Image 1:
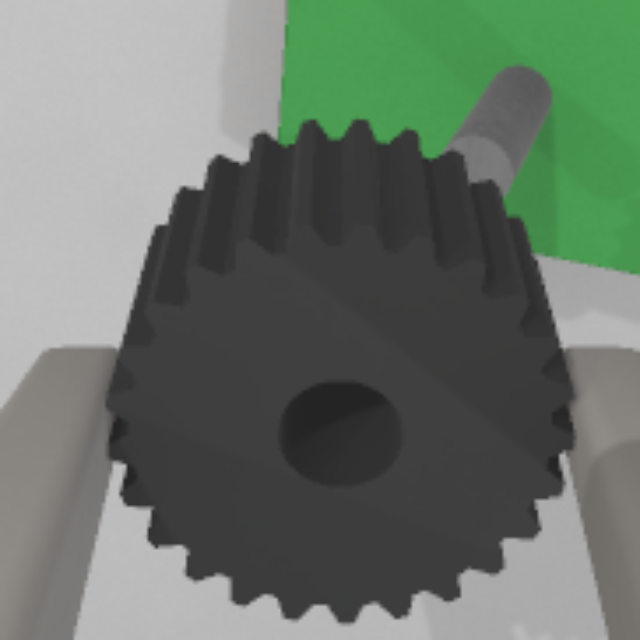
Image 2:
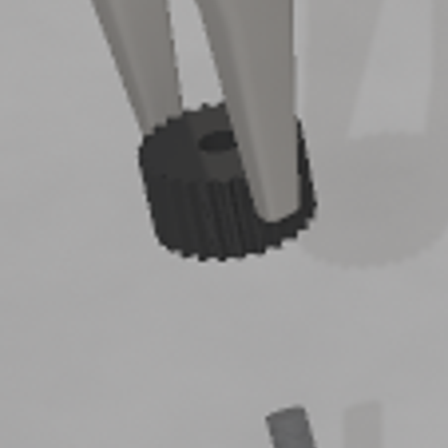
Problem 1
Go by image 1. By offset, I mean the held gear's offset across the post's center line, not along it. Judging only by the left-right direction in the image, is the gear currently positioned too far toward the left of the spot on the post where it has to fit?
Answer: Yes
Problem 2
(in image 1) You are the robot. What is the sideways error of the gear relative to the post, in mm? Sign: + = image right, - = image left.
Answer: -2.8 mm
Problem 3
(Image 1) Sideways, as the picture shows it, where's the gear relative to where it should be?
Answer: Too far left
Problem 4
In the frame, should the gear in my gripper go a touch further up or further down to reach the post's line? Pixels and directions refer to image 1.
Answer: down
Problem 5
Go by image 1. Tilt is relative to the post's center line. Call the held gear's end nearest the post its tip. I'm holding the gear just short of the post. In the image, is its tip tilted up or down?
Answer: Up
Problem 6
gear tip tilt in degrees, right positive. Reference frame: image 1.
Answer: -17
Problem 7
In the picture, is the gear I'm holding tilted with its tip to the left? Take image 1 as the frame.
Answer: Yes
